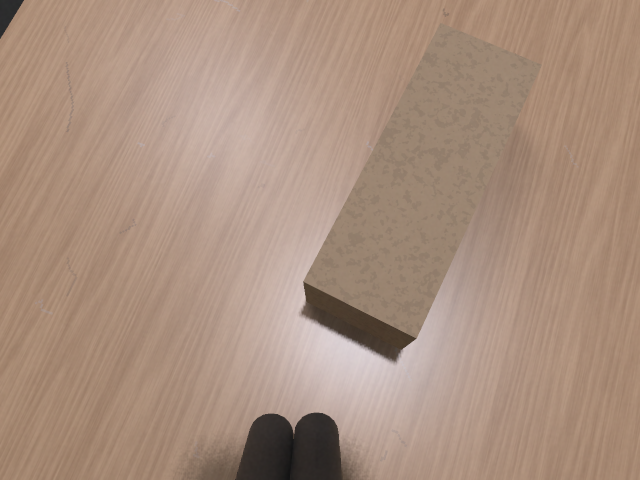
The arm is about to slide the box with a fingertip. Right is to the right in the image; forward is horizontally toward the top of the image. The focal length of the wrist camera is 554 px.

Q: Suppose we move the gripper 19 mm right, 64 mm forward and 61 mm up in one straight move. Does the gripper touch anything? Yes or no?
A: No

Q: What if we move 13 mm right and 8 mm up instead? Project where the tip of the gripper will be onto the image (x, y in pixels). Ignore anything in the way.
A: (336, 450)

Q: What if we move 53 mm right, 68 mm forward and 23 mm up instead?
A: (473, 210)
